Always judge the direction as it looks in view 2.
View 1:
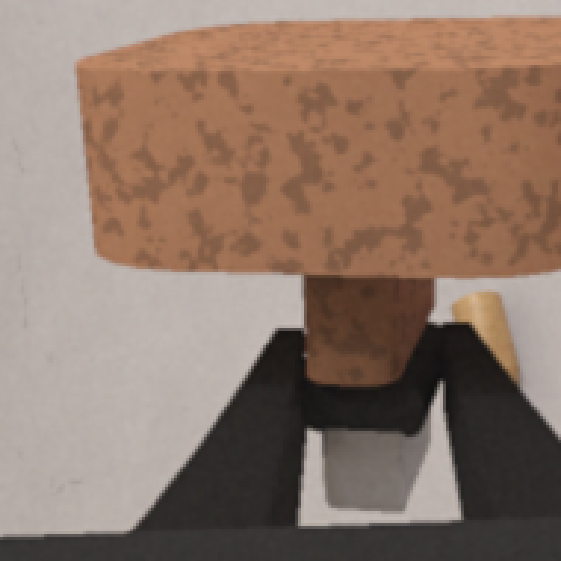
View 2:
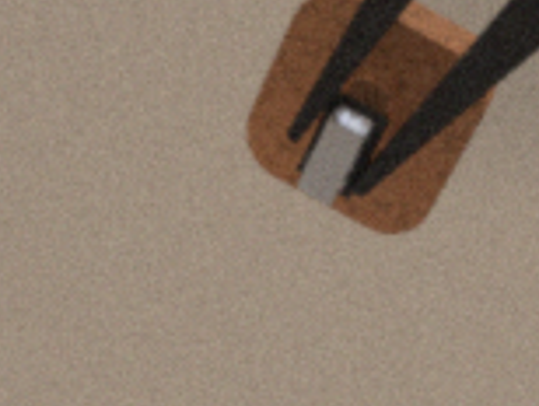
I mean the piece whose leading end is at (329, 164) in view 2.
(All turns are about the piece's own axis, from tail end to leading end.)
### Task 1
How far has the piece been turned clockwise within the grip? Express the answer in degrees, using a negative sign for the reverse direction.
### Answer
-12
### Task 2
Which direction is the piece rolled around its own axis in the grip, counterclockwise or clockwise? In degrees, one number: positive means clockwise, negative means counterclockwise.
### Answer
-12
